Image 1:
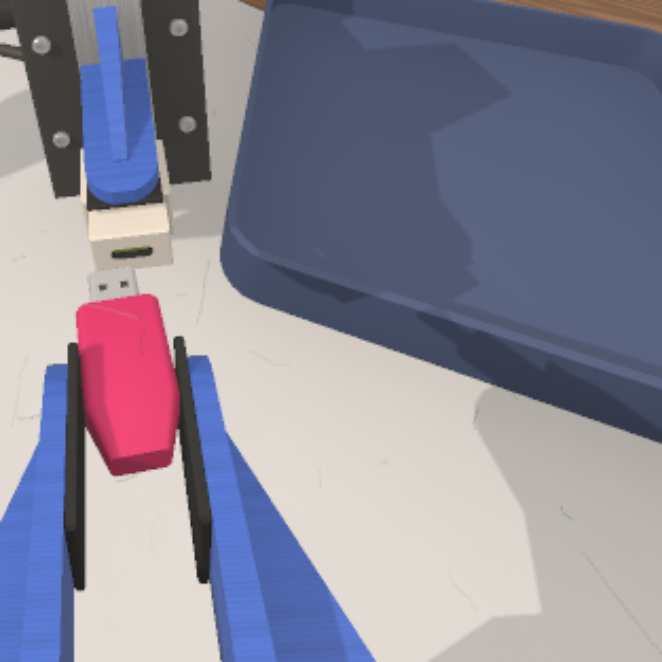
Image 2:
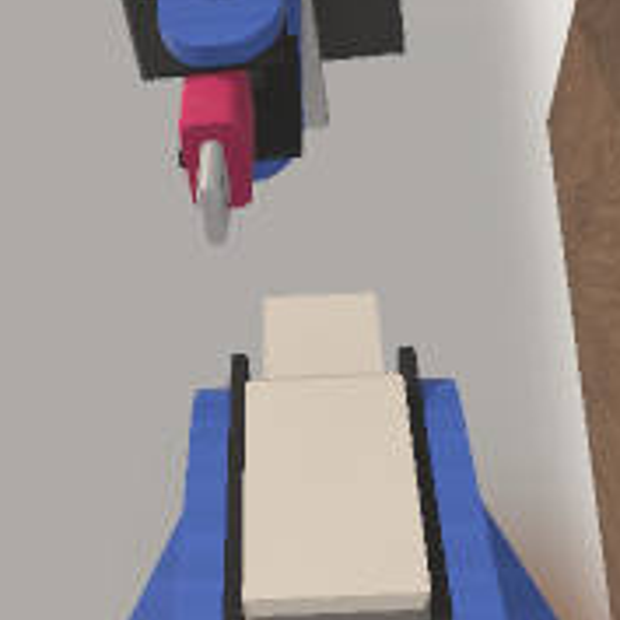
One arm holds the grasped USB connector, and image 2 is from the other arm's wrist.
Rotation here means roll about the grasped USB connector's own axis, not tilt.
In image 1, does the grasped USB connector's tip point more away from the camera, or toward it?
Away
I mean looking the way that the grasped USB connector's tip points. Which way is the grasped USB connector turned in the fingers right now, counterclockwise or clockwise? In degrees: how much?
0°
